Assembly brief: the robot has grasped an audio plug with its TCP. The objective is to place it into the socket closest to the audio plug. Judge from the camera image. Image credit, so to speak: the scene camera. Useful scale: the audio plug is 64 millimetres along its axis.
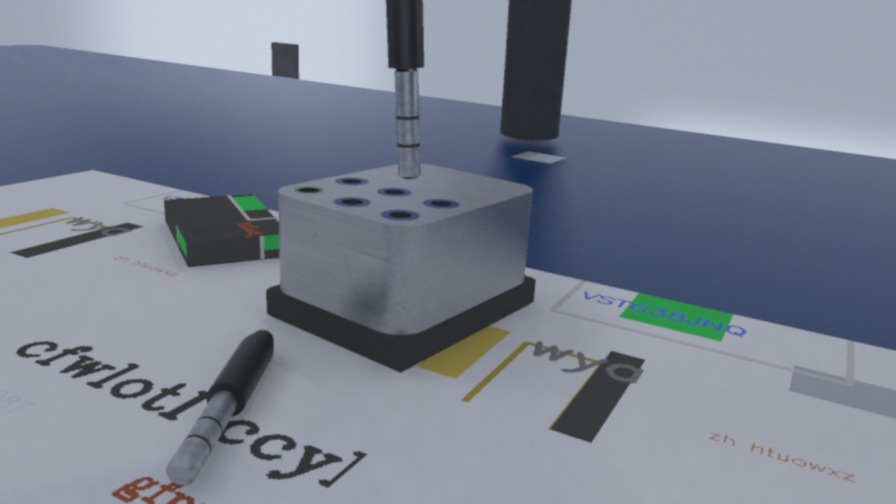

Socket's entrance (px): (400, 215)
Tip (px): (409, 177)
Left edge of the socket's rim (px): (388, 214)
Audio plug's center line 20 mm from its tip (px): (407, 105)
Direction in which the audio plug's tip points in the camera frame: [0.01, 0.94, 0.34]
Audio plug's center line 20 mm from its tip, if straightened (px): (412, 105)
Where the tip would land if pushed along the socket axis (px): (408, 214)
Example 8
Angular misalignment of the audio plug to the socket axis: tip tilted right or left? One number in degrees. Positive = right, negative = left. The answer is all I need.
3.8
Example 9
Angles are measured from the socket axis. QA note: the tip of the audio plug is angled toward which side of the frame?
Right
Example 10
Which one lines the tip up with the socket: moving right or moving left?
Left
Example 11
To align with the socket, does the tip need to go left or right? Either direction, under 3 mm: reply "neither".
neither
